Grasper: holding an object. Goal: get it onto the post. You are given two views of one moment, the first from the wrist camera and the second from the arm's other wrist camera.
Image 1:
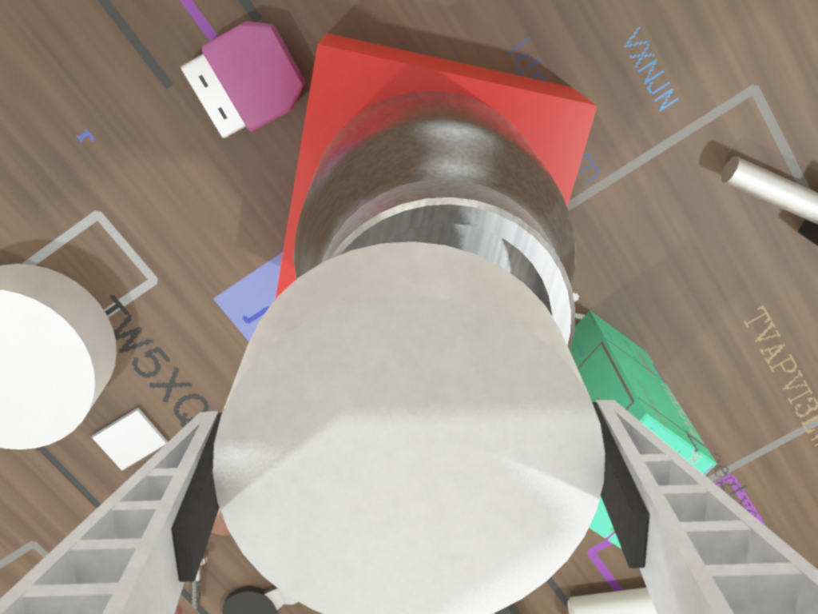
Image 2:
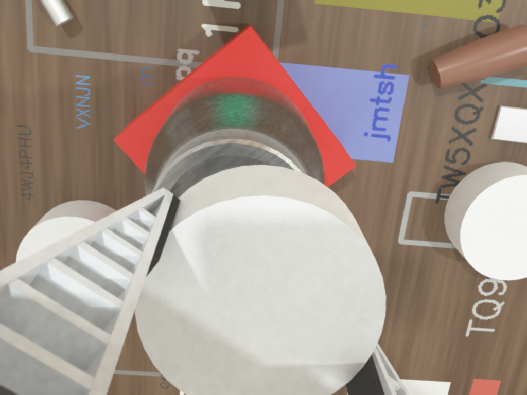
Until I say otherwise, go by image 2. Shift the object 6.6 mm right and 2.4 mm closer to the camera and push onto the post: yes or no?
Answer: No. That move goes the wrong way. Move the object 6.6 mm left and 2.4 mm closer to the camera. Then slide it straight on.
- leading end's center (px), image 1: (407, 399)
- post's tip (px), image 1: (443, 328)
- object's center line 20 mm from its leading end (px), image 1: (409, 473)
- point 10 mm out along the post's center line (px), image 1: (446, 352)
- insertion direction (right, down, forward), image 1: [-0.02, -0.38, 0.92]
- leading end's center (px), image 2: (258, 266)
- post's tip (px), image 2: (233, 222)
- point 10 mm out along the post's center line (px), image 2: (232, 237)
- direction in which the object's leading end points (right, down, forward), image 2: [-0.03, -0.34, 0.94]
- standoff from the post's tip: 21.7 mm
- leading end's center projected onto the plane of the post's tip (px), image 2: (257, 230)
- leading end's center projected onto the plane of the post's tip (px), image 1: (405, 340)
